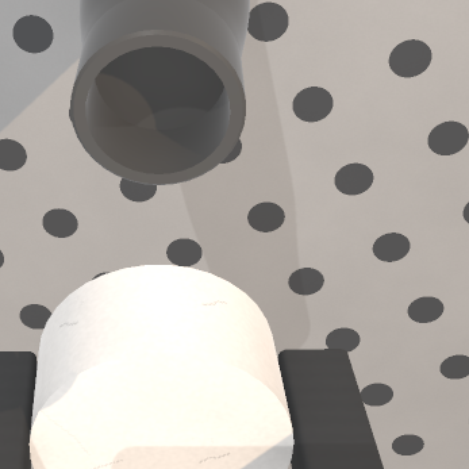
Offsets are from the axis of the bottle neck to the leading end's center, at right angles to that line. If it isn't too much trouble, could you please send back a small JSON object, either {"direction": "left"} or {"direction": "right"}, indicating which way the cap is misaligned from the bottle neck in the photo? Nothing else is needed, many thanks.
{"direction": "right"}

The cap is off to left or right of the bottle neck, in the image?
Right

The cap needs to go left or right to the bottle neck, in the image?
Left

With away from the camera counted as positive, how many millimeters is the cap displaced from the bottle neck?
20.9 mm

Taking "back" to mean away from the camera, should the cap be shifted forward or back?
forward

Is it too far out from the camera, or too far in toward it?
Too far out from the camera, 20.9 mm.

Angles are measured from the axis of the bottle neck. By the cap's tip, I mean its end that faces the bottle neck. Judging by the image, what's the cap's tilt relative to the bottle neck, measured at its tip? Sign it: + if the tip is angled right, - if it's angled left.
-4°

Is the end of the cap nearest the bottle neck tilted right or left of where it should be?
left
